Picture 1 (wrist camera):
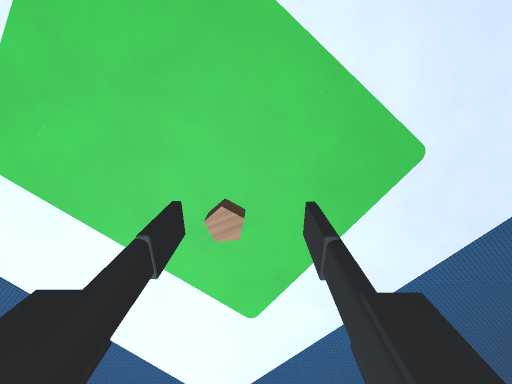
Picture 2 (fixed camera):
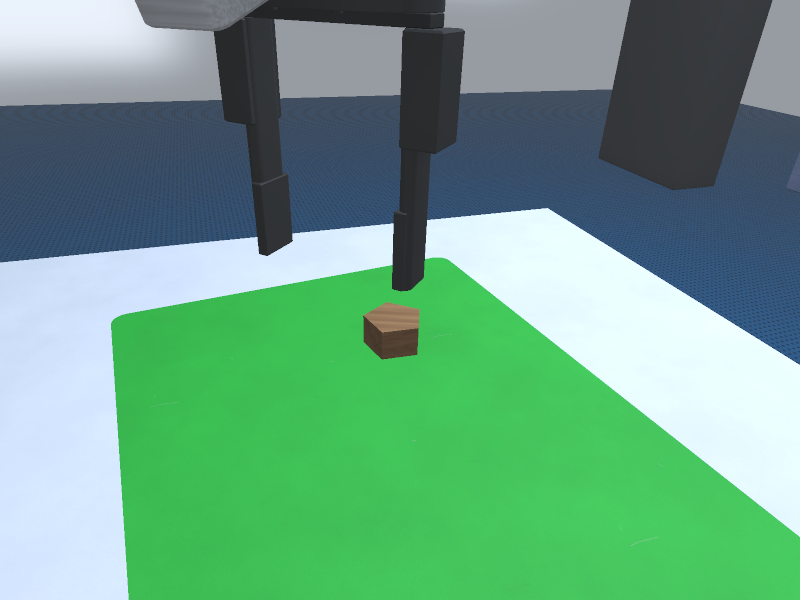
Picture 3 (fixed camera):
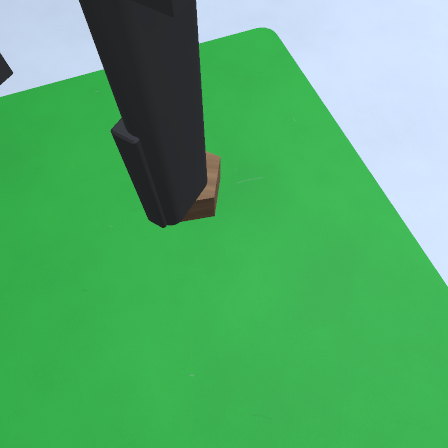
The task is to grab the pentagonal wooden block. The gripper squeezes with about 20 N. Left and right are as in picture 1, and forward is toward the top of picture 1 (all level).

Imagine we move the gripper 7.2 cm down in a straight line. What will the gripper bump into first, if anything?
The table
